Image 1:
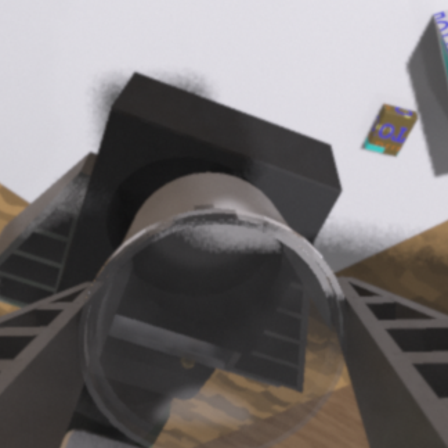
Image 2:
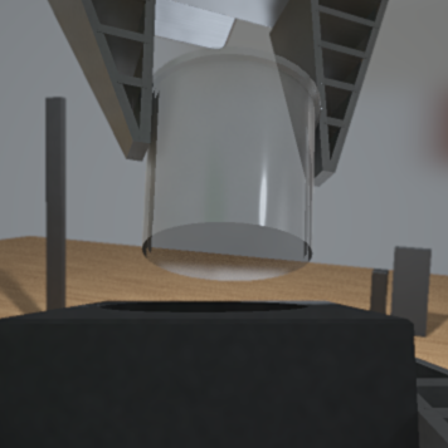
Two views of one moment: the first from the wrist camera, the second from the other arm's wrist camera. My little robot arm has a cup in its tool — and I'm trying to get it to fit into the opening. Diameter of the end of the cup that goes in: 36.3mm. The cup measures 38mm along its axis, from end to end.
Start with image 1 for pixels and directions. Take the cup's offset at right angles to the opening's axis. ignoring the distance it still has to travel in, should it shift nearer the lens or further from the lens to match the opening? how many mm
further from the lens, 3.3 mm
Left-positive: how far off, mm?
-5.1 mm
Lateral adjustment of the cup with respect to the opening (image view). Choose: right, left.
Left
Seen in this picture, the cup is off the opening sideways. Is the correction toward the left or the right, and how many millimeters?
Toward the left, 5.1 mm
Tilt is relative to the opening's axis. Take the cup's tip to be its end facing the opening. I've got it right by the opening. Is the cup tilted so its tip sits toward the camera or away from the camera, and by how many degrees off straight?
Tip away from the camera, 16°
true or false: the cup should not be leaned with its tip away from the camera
true
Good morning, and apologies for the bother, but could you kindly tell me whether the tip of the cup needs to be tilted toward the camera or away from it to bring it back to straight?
Toward
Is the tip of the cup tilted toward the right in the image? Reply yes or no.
no
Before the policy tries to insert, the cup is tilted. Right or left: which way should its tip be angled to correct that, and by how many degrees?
Right, 5 degrees
